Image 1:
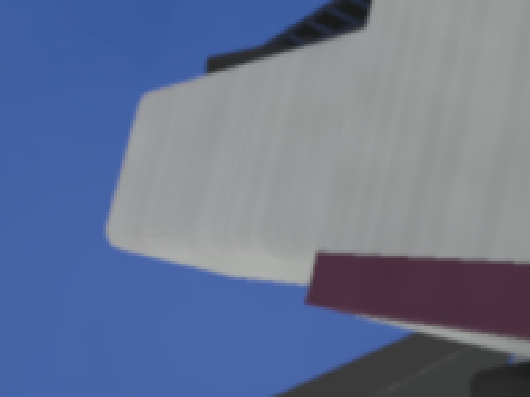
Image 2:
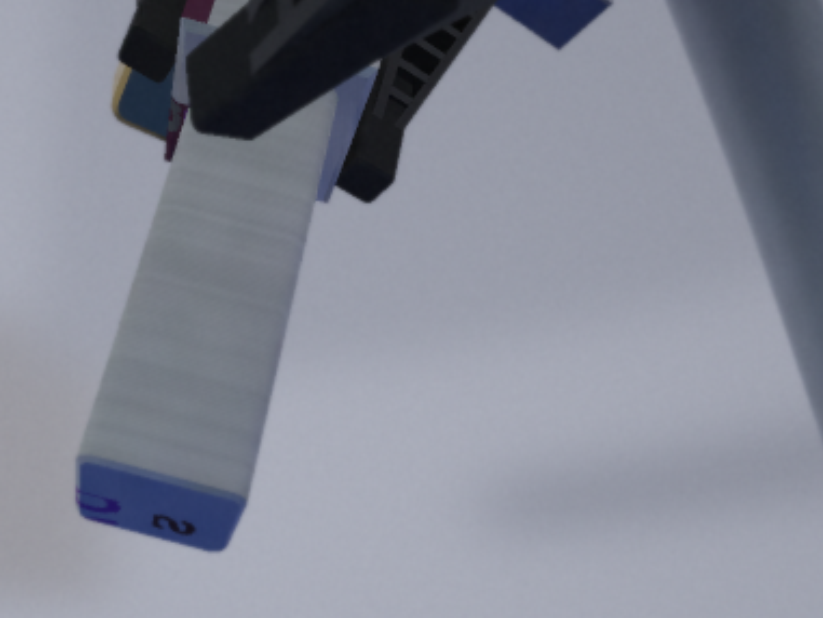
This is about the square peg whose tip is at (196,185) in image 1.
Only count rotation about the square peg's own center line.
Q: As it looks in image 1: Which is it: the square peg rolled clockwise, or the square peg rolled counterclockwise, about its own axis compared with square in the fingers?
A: clockwise
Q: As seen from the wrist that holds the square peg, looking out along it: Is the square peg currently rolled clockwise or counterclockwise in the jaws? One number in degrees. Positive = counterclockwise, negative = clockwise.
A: -19
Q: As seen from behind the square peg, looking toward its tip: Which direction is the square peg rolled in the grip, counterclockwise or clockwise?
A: clockwise
